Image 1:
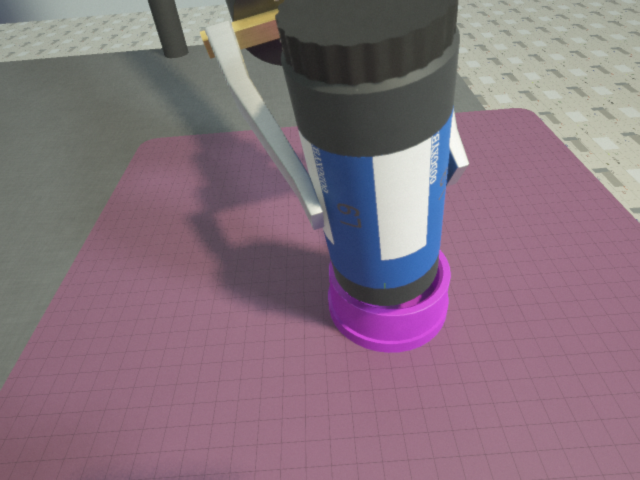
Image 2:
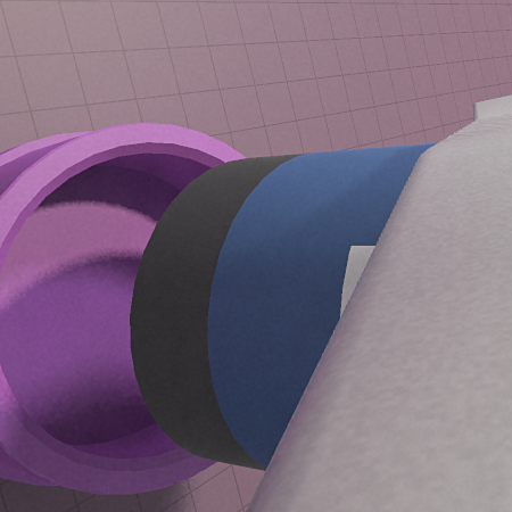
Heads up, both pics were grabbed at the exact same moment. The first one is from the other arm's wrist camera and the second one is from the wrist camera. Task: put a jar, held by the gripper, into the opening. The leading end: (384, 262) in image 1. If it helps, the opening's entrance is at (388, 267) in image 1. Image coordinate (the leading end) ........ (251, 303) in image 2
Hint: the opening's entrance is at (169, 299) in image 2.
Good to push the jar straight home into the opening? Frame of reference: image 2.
No. Swing the jar's tail end 2.3 degrees toward the top of the picture and 10.3 degrees toward the viewer, pivoting on its leading end. Shift the jar 1.0 mm toward the top of the picture and 10.1 mm toward the viewer. Then push it straight in.

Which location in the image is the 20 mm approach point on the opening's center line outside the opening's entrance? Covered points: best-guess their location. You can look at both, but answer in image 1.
(389, 243)

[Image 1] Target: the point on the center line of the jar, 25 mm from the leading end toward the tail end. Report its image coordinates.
(382, 235)

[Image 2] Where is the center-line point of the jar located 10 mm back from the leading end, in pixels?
(289, 305)

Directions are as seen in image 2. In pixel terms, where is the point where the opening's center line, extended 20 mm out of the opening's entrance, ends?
(225, 298)

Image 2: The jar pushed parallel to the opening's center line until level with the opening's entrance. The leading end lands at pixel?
(211, 303)

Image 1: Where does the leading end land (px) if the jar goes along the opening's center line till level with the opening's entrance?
(383, 278)

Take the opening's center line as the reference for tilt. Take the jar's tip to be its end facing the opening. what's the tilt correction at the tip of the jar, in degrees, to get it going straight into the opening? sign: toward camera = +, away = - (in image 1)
+9.9°

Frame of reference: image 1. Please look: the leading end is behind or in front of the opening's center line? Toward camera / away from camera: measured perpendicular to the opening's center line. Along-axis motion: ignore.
in front

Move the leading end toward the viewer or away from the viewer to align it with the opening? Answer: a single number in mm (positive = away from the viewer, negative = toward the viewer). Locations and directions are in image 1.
9.8
